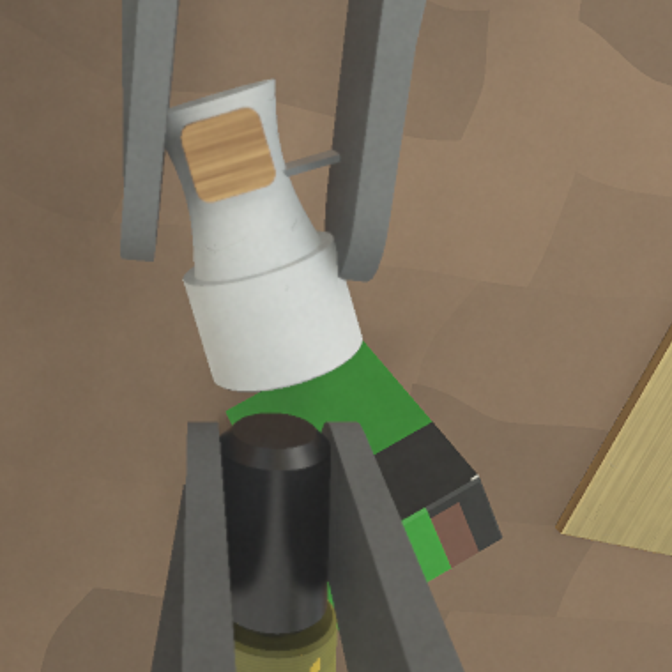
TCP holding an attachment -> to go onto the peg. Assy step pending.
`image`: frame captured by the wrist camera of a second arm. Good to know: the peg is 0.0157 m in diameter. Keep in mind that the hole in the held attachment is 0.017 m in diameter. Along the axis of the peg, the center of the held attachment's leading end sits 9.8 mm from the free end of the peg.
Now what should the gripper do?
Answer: Tilt the attachment's back end 17° to the right, pivoting on its leading end. Shift the attachment 0.17 cm to the left and 0.21 cm toward the viewer. Then push it straight on.

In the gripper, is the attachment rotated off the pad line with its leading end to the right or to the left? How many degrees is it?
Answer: 22° right

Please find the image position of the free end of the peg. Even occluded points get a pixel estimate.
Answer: (274, 430)

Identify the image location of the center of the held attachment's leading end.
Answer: (287, 357)

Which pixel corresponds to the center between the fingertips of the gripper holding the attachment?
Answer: (242, 264)

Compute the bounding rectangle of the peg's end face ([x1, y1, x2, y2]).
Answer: [232, 412, 316, 448]

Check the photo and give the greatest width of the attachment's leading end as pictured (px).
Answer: 154

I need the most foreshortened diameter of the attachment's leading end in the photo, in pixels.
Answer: 53

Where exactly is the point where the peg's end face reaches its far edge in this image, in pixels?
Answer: (274, 412)

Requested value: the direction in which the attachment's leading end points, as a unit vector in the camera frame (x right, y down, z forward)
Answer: [0.29, 0.95, 0.09]

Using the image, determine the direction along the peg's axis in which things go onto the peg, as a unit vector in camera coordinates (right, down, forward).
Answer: [0.00, 0.99, 0.13]

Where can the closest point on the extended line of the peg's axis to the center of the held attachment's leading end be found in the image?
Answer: (275, 362)

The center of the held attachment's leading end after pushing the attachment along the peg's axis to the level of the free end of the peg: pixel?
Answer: (286, 424)
